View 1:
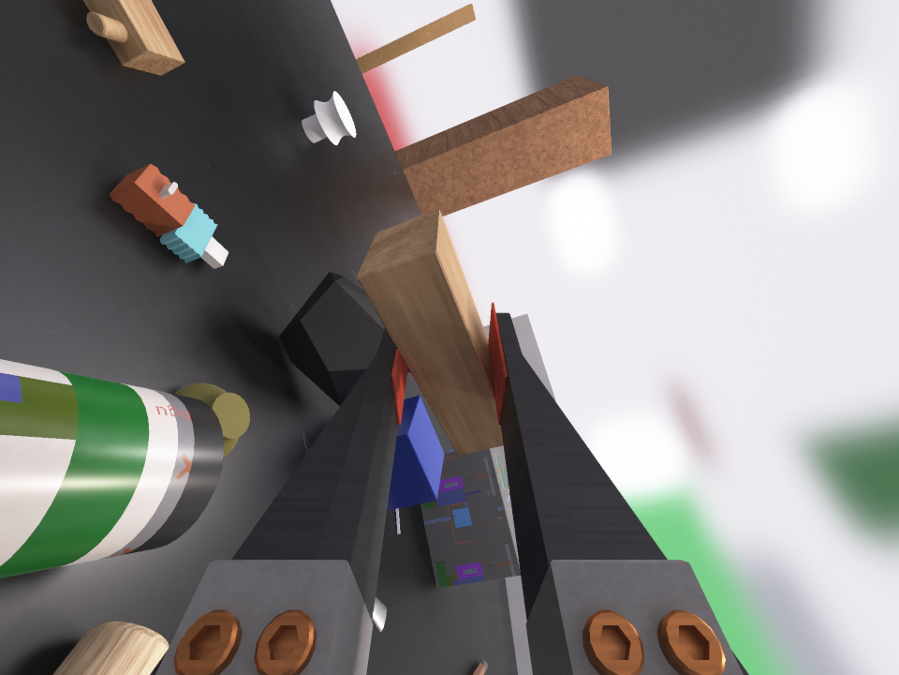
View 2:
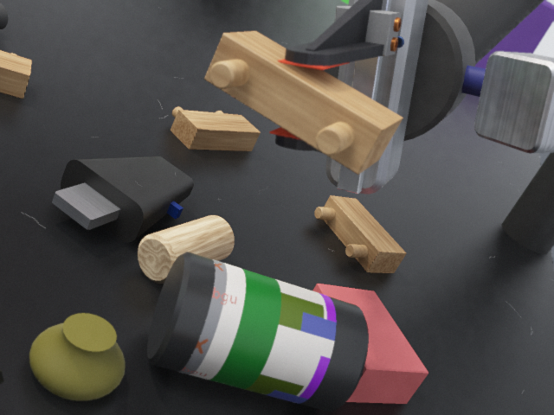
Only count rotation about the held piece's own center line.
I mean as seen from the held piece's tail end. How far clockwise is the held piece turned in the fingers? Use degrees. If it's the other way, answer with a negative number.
-20

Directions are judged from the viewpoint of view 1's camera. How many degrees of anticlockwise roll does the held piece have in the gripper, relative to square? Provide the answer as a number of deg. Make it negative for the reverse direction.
20

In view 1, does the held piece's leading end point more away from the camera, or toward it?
away

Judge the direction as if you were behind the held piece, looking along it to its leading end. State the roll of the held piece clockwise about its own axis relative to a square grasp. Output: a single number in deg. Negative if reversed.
-20

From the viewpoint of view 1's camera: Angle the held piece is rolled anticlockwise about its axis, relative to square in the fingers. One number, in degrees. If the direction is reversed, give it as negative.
20
